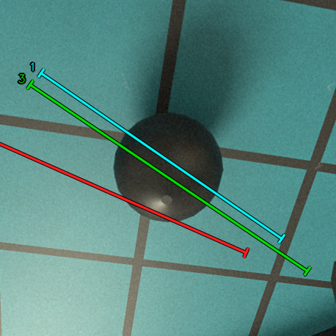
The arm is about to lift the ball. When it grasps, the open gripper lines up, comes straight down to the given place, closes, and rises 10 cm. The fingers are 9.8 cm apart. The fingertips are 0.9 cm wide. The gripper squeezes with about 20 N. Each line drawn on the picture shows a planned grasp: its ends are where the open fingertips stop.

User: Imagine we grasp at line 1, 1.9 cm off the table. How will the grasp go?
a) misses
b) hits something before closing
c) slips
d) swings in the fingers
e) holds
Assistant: e
